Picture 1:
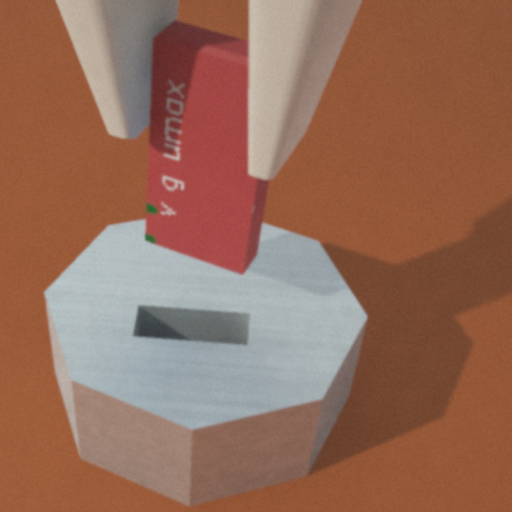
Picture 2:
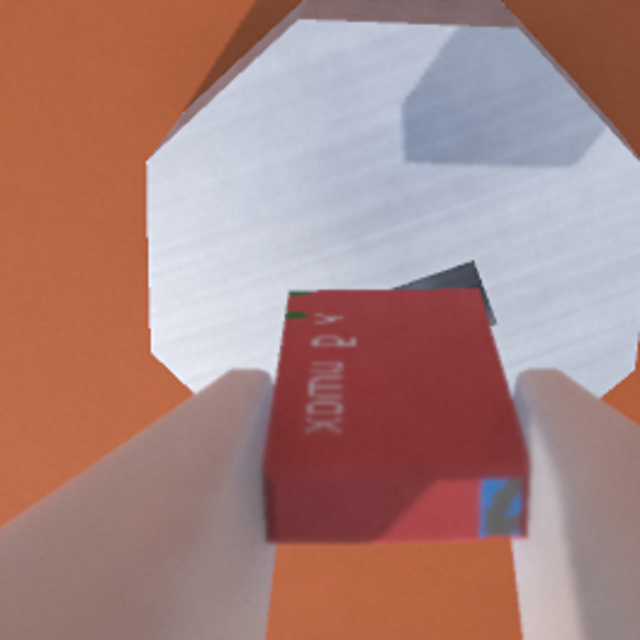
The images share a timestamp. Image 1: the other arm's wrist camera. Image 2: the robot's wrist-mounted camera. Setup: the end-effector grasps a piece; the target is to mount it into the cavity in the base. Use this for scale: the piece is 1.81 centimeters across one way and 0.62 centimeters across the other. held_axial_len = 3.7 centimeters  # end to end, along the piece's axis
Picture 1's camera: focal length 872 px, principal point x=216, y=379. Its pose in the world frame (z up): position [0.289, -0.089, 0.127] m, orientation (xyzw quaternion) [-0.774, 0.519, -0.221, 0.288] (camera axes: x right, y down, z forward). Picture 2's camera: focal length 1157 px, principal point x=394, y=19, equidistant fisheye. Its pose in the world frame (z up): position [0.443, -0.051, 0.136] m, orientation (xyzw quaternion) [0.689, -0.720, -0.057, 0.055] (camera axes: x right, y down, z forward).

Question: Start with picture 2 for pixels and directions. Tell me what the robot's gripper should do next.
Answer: Tilt the piece's tail end 2 degrees to the far side, pivoting on its leading end. Turn it 20 degrees counterclockwise, as seen from its tail end. Move the piece 1.5 mm right and 5.8 mm to the far side. Then slide it straight in.
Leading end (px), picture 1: x=200, y=251
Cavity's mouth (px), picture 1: x=192, y=324
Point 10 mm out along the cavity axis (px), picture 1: x=193, y=281
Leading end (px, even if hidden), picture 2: x=383, y=316
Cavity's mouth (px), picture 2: x=398, y=322
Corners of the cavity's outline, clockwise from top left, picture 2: x=298, y=319, x=473, y=260, x=497, y=324, x=325, y=380
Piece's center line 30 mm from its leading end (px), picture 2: x=394, y=465
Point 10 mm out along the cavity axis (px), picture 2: x=398, y=362
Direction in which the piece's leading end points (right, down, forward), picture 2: [-0.03, -0.12, 0.99]
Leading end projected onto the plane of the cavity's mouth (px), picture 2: x=384, y=272
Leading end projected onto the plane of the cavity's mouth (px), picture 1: x=198, y=302
